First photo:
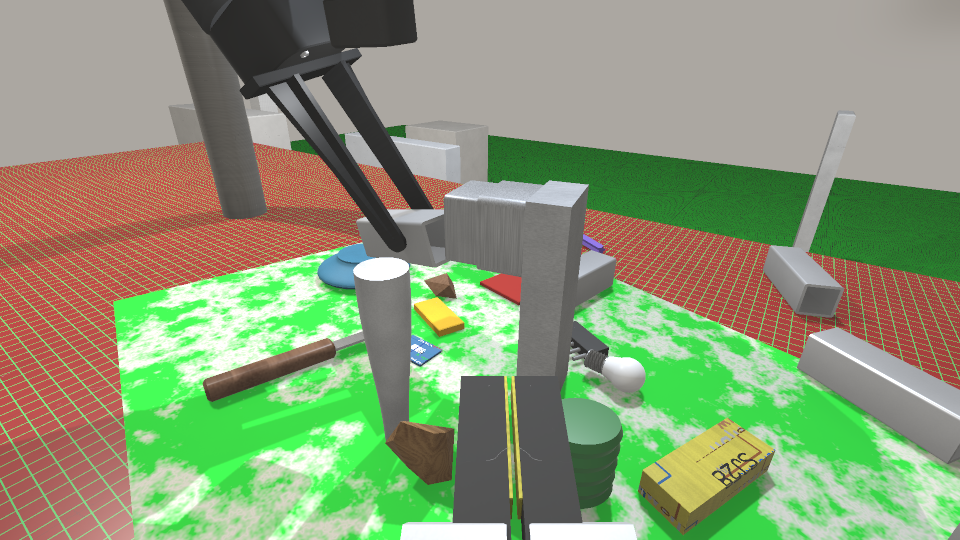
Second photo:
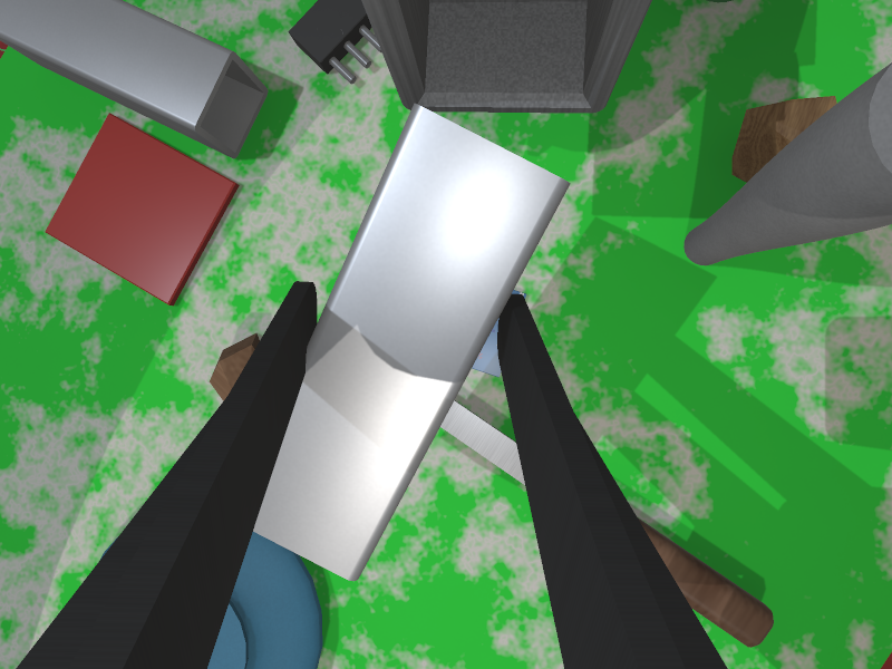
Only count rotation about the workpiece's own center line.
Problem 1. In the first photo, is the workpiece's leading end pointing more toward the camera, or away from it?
toward
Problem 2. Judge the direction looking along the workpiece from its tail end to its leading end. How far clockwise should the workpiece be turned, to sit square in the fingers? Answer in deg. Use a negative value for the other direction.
10.9
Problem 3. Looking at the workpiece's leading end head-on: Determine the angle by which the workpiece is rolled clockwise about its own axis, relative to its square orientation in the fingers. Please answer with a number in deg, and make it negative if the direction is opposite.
10.9
